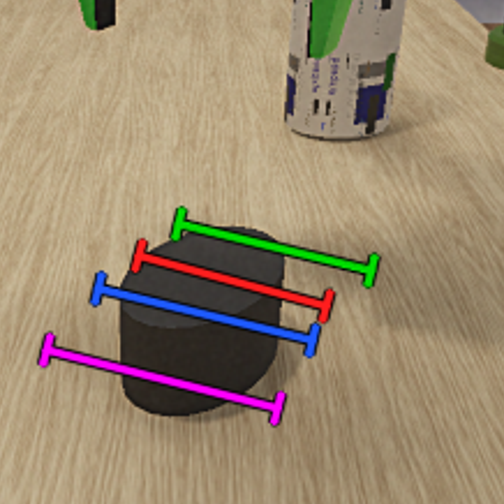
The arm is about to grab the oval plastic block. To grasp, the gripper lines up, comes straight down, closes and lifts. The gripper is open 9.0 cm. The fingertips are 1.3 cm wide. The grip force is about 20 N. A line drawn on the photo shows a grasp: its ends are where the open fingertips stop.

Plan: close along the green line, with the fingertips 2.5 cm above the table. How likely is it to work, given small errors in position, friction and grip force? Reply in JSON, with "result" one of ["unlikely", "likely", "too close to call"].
{"result": "unlikely"}
